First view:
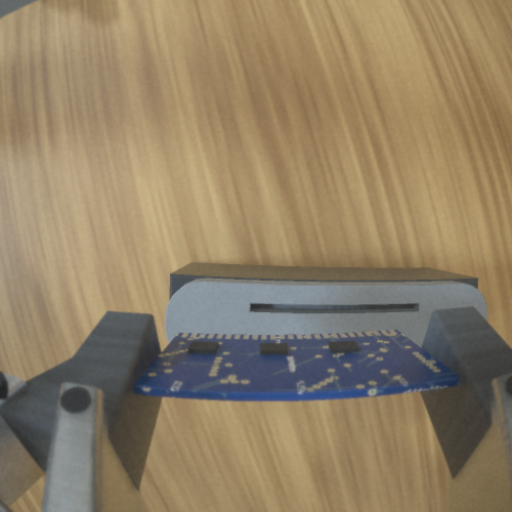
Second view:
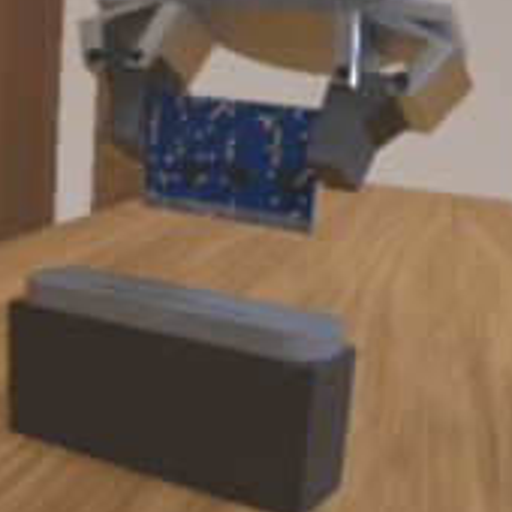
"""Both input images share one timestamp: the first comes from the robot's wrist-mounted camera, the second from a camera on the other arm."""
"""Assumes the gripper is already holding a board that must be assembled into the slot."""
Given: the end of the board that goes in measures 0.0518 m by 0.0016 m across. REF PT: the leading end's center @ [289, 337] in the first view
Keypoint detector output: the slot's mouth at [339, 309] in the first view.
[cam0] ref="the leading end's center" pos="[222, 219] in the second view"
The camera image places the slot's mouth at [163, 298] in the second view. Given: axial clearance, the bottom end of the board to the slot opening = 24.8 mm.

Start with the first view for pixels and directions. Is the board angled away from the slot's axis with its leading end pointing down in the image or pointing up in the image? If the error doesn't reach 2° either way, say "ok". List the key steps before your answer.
Leading end at [289, 337]
30 mm back along its center line: [300, 389]
If it were straight, that would be at [306, 389]
The difference has a component of 0.3 px up in the image
At about 5.63 px/mm, that's 0.3 / 5.63 = 0.1 mm
Its tail end leans asin(0.1 / 30) = 0° that way
So: ok

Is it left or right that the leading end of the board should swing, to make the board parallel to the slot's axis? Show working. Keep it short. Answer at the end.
Leading end at [289, 337]
30 mm back along its center line: [300, 389]
If it were straight, that would be at [306, 389]
The difference has a component of 5.5 px left
At about 6.37 px/mm, that's 5.5 / 6.37 = 0.9 mm
Its tail end leans asin(0.9 / 30) = 2° that way, so its leading end points right
So: Left

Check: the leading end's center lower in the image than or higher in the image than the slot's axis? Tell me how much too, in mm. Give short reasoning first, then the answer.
Leading end at [289, 337], slot at [339, 309]
Gap along the axis ≈ 24.8 mm
Pushed straight in, it lands at [282, 314]
Its miss has a component of 3.1 px down in the image
Scale that way ≈ 3.26 px/mm
Offset = 3.1 / 3.26 = 1.0 mm
So: 1.0 mm lower
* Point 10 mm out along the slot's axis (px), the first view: [347, 316]
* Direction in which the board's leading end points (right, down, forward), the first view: [0.00, 0.06, 1.00]
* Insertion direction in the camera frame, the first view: [-0.03, 0.06, 1.00]
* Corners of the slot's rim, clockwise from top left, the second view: [88, 284], [94, 283], [245, 313], [241, 315]
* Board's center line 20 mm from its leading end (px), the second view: [229, 146]
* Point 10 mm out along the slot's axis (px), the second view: [165, 263]
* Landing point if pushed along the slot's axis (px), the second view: [217, 307]
